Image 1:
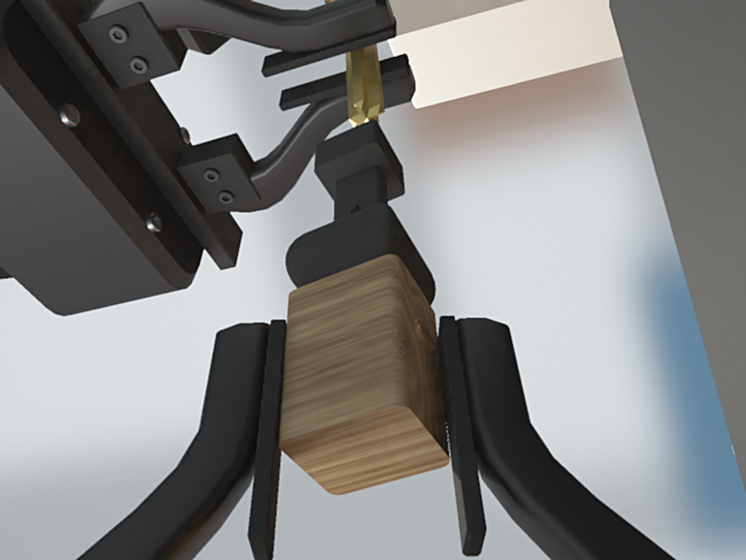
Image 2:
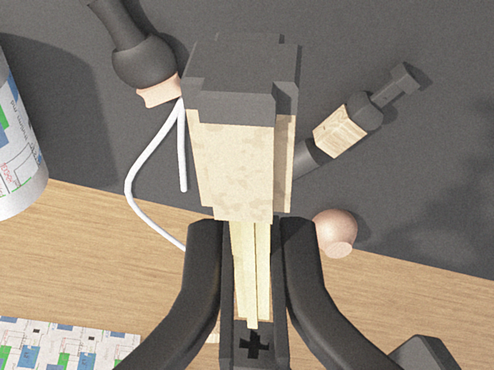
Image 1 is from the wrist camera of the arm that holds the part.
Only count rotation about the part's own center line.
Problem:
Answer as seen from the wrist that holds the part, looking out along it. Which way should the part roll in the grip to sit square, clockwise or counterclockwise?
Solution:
clockwise

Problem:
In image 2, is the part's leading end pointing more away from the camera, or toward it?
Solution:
toward

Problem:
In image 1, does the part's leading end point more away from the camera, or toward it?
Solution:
away
